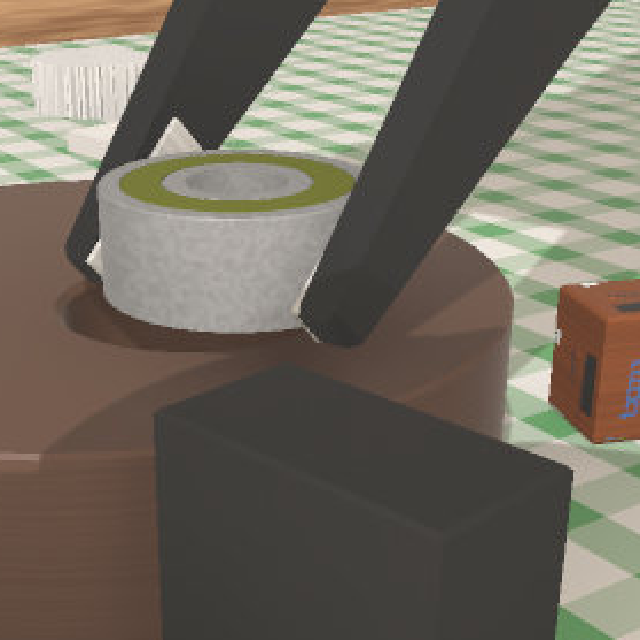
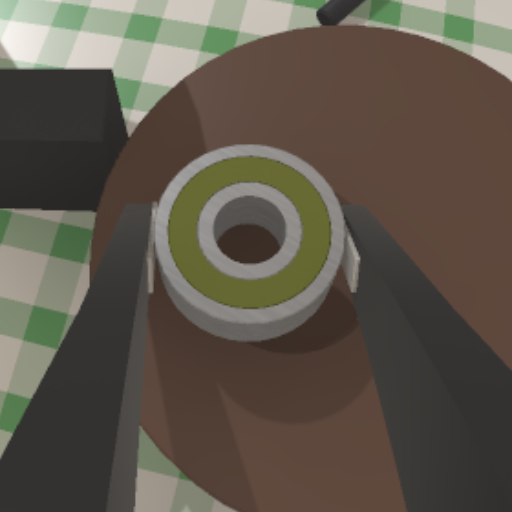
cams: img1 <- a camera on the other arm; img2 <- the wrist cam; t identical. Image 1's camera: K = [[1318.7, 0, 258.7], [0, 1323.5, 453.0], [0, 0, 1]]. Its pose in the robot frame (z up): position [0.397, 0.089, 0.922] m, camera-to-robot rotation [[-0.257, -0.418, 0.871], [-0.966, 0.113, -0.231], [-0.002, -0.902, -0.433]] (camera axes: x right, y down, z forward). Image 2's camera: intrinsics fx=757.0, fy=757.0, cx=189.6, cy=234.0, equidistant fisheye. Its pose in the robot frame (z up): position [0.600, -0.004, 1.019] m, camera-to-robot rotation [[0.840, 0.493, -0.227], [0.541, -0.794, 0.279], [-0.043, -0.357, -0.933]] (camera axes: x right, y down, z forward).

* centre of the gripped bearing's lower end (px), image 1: (238,285)
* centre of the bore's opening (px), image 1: (193,301)
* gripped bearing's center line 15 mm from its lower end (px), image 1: (237,182)
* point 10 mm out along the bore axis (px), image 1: (192,237)
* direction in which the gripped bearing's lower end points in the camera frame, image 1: [0.00, 0.90, 0.44]
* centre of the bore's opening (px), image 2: (290,263)
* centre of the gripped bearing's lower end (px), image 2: (247,254)
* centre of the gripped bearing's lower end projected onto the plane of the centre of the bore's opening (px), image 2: (247,262)
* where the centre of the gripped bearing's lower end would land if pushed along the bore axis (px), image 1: (238,317)

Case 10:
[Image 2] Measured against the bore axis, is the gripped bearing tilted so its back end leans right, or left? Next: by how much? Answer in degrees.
0°

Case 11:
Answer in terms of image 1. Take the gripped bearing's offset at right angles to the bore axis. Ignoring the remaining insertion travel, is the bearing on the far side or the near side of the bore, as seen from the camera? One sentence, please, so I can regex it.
It is on the near side.

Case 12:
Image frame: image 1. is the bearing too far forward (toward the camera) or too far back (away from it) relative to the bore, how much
too far forward, 7.2 mm
